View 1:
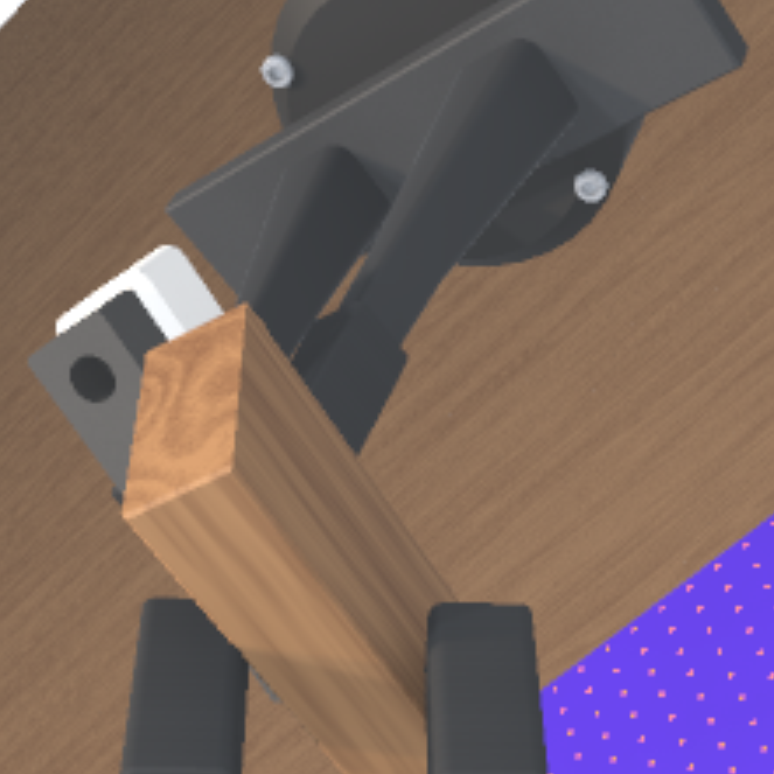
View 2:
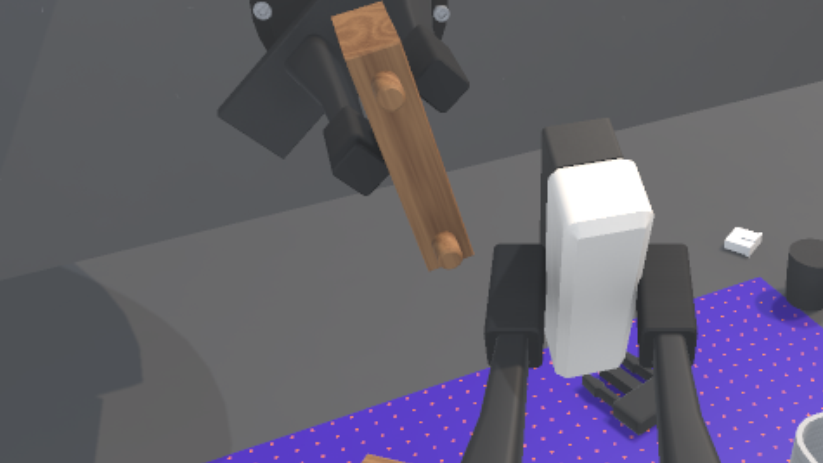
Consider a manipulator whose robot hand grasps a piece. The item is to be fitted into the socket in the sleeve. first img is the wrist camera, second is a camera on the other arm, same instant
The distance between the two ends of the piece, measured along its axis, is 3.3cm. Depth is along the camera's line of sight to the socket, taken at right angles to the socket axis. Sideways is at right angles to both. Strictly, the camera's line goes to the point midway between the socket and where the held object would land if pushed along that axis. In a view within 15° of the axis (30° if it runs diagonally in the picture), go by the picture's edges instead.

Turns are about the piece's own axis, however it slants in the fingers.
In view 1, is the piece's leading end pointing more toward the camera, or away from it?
away

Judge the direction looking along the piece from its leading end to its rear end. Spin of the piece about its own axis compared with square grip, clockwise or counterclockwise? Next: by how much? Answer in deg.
31° clockwise

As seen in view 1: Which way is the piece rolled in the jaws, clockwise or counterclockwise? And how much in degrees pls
31° counterclockwise

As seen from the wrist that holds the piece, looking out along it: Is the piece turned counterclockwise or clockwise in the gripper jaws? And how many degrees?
31° counterclockwise
